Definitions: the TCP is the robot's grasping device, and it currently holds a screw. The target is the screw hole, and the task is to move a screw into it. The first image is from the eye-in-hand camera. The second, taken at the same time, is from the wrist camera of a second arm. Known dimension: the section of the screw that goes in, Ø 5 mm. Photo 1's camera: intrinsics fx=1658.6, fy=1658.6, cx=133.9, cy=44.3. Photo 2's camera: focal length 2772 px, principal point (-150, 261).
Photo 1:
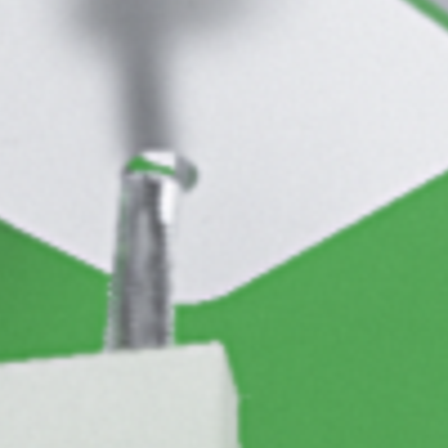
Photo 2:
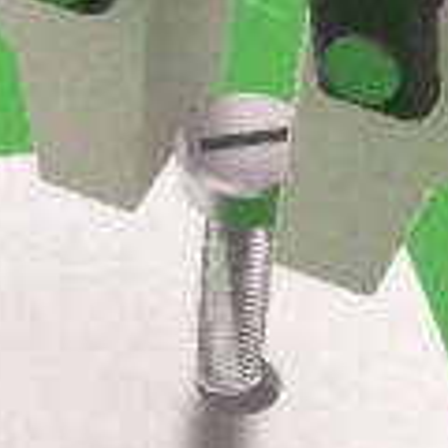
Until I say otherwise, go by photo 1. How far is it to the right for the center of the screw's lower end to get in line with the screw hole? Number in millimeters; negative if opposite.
0.7
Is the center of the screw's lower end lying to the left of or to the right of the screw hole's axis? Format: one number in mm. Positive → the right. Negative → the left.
-0.7
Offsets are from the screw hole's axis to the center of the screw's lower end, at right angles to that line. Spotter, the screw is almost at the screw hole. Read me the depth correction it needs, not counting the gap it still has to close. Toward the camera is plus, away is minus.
-0.6 mm
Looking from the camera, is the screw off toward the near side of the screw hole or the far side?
Near side
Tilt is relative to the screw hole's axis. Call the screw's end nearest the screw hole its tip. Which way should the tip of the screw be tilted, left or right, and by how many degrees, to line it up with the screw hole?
Left, 4 degrees
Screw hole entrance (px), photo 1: (159, 176)
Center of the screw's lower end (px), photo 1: (149, 188)
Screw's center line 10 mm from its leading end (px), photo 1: (141, 298)
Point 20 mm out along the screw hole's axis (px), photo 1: (162, 403)
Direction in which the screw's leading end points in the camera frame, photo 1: [0.07, -0.76, 0.65]
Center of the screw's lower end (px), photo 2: (227, 369)
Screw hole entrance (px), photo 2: (238, 382)
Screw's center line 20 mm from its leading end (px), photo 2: (244, 182)
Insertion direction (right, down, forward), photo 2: [0.01, 0.70, 0.71]
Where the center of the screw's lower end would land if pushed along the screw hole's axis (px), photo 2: (225, 384)
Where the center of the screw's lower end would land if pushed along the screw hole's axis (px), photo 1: (149, 171)
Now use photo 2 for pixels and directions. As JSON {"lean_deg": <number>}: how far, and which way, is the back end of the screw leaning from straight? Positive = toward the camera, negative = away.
{"lean_deg": 4}
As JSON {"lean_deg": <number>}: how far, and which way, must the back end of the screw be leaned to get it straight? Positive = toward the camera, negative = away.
{"lean_deg": -4}
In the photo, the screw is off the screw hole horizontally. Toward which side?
The left side
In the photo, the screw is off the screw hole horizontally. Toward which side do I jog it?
The right side
